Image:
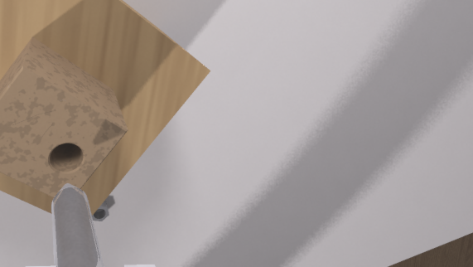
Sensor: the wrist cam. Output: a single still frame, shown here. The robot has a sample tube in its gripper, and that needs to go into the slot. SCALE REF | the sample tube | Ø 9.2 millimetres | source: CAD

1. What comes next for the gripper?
Tilt the sample tube's tail end 4° left and 10° to the far side, pivoting on its tip. Move the sample tube 2 mm to the near side. Then slide it straight in.
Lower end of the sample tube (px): [67, 187]
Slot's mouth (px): [66, 158]
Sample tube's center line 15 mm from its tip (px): [72, 221]
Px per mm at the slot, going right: 3.3
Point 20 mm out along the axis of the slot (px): [67, 207]
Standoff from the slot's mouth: 11 mm
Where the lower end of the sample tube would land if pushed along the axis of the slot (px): [66, 162]
